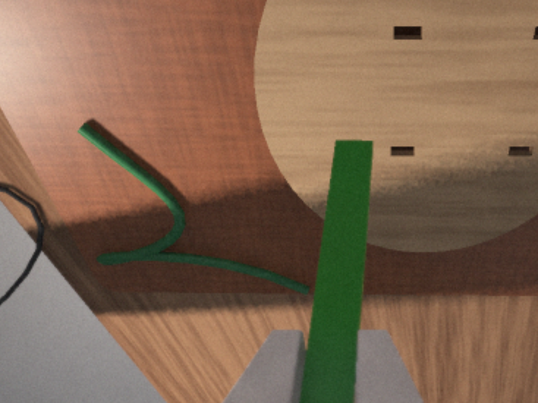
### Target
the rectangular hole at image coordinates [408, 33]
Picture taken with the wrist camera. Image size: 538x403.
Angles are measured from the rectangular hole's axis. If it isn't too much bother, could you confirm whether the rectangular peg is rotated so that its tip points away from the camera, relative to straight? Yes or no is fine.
No

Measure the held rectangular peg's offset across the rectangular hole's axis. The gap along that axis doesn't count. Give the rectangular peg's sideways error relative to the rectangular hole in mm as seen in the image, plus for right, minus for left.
-21 mm

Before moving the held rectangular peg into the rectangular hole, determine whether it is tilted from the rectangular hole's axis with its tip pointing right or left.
right

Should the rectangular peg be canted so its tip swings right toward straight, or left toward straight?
Left

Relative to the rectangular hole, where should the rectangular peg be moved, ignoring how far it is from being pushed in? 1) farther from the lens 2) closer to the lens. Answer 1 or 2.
2

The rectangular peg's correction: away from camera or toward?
Toward the camera.

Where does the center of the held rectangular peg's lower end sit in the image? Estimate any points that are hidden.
[354, 146]

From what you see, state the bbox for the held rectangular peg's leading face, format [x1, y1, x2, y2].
[335, 139, 373, 152]

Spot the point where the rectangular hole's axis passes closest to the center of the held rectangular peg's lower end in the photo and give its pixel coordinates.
[421, 129]

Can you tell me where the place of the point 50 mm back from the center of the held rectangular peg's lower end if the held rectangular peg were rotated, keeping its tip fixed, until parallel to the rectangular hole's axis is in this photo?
[348, 244]

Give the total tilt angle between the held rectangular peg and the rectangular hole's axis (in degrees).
11 deg
